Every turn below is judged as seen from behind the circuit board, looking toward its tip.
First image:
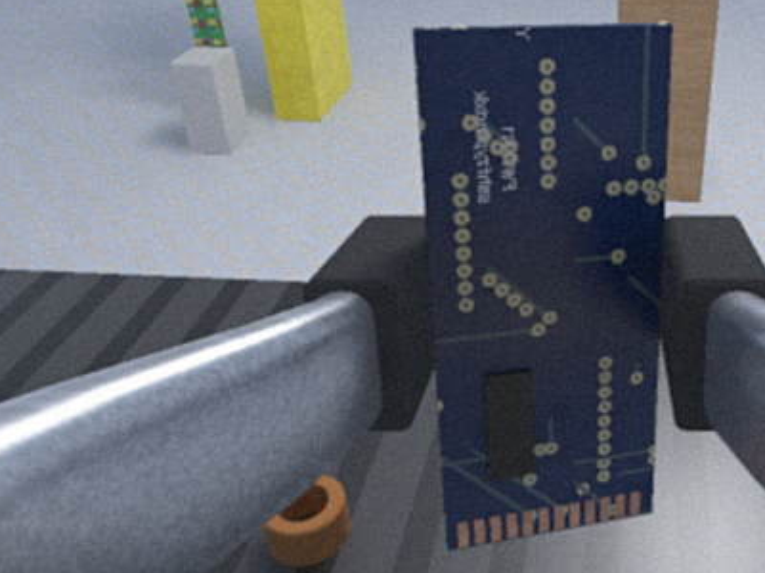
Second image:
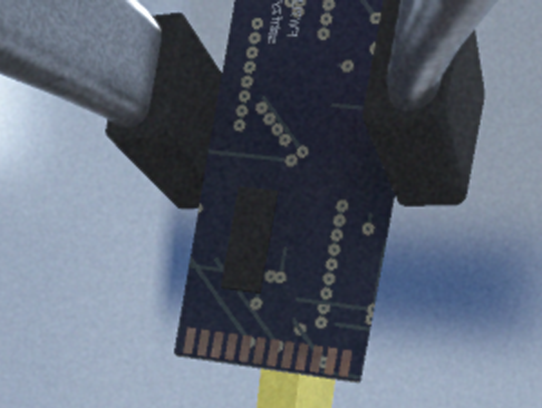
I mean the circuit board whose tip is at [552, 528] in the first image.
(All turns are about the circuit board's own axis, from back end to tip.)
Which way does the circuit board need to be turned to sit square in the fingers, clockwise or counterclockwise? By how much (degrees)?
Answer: 16 degrees clockwise
